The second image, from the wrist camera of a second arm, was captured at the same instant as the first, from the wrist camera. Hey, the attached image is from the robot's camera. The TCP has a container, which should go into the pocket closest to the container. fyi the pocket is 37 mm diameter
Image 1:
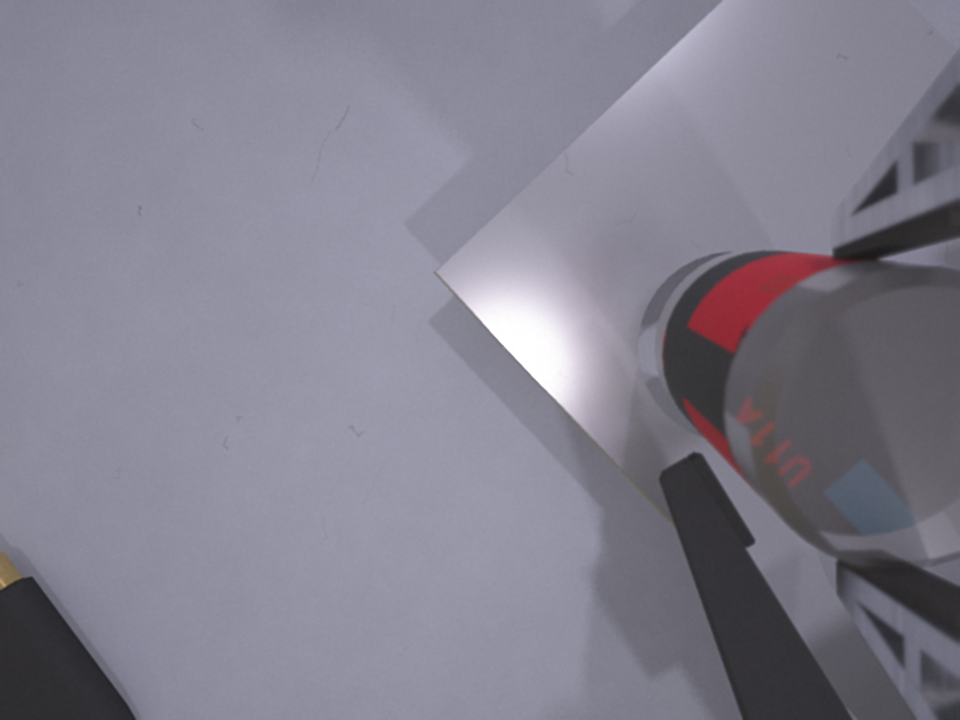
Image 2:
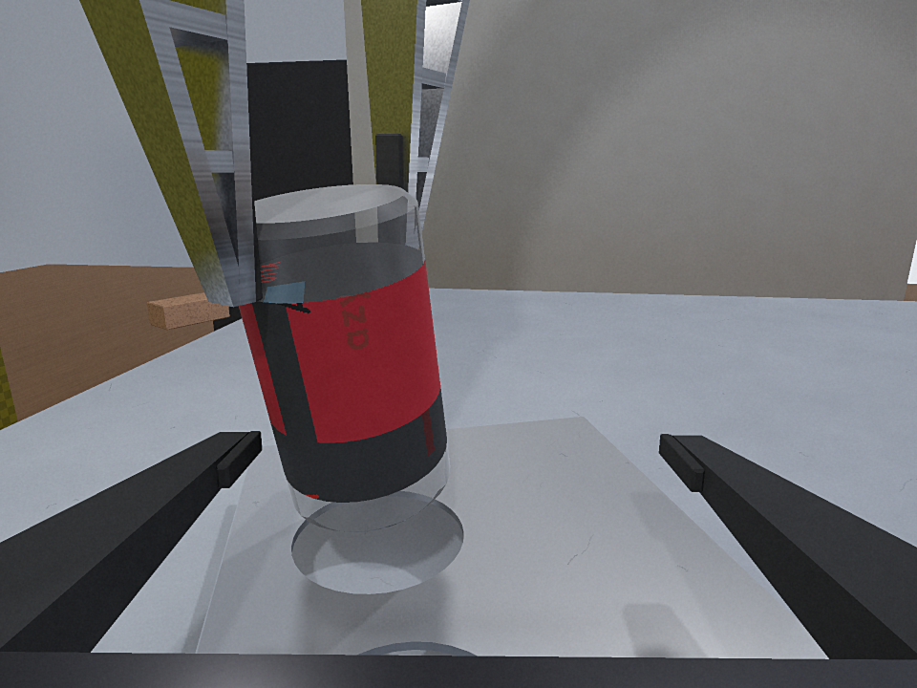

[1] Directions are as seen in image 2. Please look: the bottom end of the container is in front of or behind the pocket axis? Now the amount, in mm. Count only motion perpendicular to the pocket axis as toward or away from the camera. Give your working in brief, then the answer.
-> Image 2: leading end at [373, 482], pocket at [379, 534]
Image 1: leading end at [747, 343], pocket at [734, 347]
Let g be the gap along the axis, d the offset away from image 2's camera, and s the offset to the right in image 2
s ≈ -0.7 mm
In image 2 it looks 10.8 mm out along the axis: 0.83 g + 0.56 d = 10.8
In image 1 it looks -0.4 mm across the axis (down is positive): -0.81 d - 0.58 s = -0.4
Solving: g = 12.3 mm, d = 1.0 mm
Answer: 1.0 mm behind

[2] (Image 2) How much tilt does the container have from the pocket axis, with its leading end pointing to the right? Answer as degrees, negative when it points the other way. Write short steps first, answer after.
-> Leading end at [373, 482]
50 mm back along its center line: [329, 255]
If it were straight, that would be at [361, 246]
The difference has a component of 31.4 px to the left
At about 5.56 px/mm, that's 31.4 / 5.56 = 5.6 mm
Its rear end leans asin(5.6 / 50) = 6° that way, so its leading end points to the right
Answer: +6

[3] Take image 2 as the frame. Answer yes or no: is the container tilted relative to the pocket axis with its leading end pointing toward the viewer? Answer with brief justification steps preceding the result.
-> If it were straight, the container would be seen about 60° from end-on
It's seen about 53° from end-on
Its rear end leans 60 - 53 = 7° toward the viewer, so its leading end points away from the viewer
Answer: No

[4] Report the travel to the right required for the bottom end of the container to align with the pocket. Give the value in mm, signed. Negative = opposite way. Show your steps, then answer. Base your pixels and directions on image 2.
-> Leading end at [373, 482], pocket at [379, 534]
Gap along the axis ≈ 12.4 mm
Pushed straight in, it lands at [375, 532]
Its miss has a component of 3.4 px to the left
Scale that way ≈ 4.63 px/mm
Offset = 3.4 / 4.63 = 0.7 mm
Answer: +0.7
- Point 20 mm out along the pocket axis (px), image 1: [768, 344]
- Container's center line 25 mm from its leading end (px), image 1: [798, 368]
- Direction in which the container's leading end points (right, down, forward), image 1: [0.03, -0.17, 0.99]
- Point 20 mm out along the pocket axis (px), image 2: [375, 451]
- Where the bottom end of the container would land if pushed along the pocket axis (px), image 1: [728, 345]

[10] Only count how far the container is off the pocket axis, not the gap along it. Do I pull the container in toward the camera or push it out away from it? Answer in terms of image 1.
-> Push it out away from the camera, 1.2 mm.
